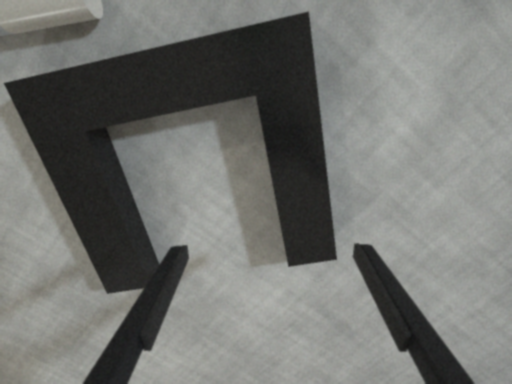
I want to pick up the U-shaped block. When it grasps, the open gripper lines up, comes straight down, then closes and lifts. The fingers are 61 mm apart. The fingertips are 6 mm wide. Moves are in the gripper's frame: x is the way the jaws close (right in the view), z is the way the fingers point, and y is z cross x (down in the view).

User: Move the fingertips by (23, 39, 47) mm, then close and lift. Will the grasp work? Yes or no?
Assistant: No

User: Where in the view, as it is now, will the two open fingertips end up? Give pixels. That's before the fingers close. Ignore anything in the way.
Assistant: (255, 262) and (362, 261)

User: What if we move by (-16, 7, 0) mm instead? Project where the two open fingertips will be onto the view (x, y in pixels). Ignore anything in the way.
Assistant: (151, 267) and (309, 266)

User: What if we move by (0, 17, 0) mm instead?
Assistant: (193, 287) and (348, 286)

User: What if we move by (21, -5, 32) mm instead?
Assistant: (249, 202) and (381, 200)

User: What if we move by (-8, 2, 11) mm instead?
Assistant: (176, 240) and (325, 238)

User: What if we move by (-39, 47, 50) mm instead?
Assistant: (153, 270) and (254, 269)

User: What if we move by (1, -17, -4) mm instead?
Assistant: (183, 216) and (365, 214)

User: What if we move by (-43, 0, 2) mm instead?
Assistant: (81, 248) and (237, 247)

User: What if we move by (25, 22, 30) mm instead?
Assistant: (258, 253) and (382, 252)
